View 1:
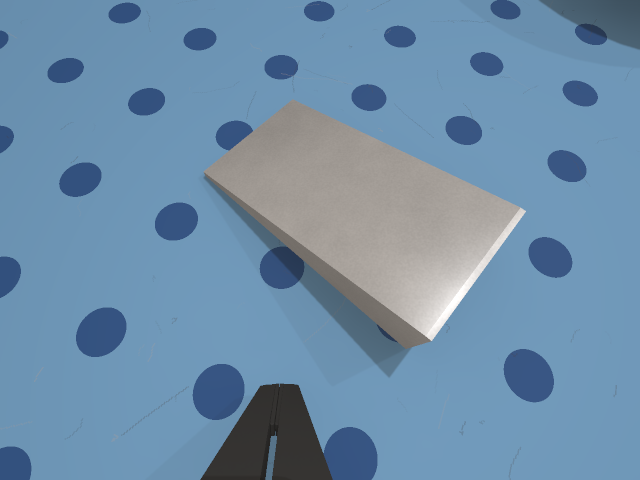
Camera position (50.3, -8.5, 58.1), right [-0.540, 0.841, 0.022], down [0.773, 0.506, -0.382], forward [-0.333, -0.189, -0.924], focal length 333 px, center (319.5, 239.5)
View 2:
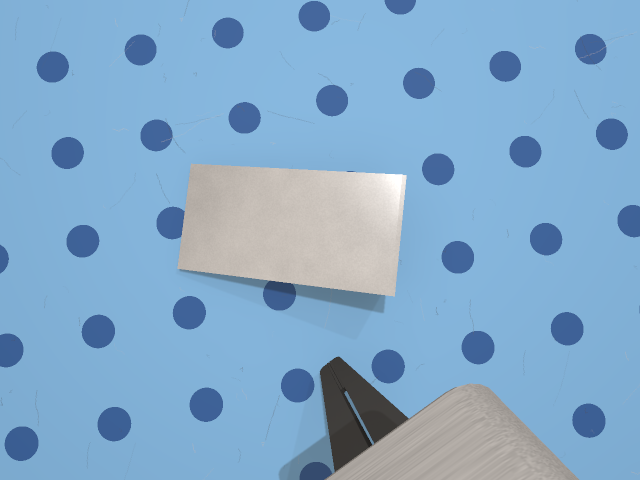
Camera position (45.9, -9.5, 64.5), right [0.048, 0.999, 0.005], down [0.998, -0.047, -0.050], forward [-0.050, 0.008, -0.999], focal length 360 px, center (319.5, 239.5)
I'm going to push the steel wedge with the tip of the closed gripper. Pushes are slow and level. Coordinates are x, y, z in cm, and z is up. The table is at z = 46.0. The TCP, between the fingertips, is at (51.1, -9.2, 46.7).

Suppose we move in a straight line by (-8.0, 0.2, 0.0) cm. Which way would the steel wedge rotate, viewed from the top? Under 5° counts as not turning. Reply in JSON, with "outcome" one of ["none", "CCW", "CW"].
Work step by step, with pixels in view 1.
The push goes from (280, 388) to (402, 202).
In view 1, it goes mostly up.
The center of mass is at (371, 218).
The push's line passes right of the center of mass.
Pushing up, right of the center of mass, turns it counterclockwise.
Answer: {"outcome": "CCW"}

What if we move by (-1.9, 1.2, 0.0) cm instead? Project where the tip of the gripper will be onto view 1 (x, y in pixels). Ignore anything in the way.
(342, 356)
